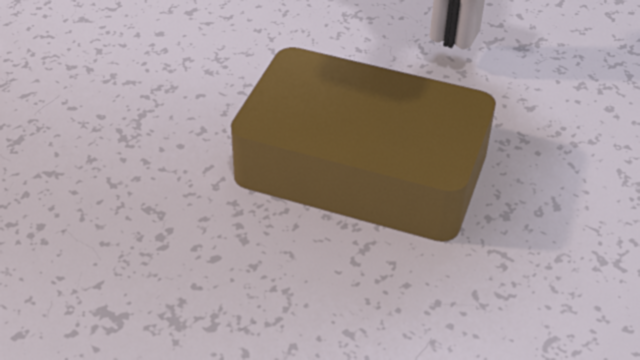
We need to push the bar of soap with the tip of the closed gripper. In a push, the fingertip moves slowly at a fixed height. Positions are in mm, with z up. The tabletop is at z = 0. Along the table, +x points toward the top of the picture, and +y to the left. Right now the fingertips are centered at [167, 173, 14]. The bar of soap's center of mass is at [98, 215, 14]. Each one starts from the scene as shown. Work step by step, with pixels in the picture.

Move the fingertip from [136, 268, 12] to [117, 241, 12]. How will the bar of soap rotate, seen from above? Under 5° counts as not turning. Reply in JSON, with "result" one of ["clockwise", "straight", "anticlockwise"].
Center of mass: [363, 139]
Path: [235, 80] to [300, 109]
Looking along the push, its line passes 2 mm left of the center of mass.
That leaves almost no lever to turn it.
Answer: {"result": "straight"}

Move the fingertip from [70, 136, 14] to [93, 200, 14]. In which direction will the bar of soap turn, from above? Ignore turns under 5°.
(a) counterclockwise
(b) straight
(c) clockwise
Center of mass: [363, 139]
Path: [579, 191] to [404, 147]
The line of the push goes through the center of mass.
That leaves almost no lever to turn it.
Answer: b

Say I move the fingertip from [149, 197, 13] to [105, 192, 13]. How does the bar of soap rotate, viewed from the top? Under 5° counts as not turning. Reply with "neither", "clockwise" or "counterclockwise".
Center of mass: [363, 139]
Path: [403, 61] to [422, 130]
Looking along the push, its line passes 24 mm left of the center of mass.
Pushing on the left turns it clockwise.
Answer: clockwise

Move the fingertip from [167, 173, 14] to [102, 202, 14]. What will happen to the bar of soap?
Center of mass: [363, 139]
Path: [454, 35] to [397, 132]
Looking along the push, its line passes 11 mm left of the center of mass.
Pushing on the left turns it clockwise.
Answer: It slides, and turns clockwise by about 15° (seen from above).
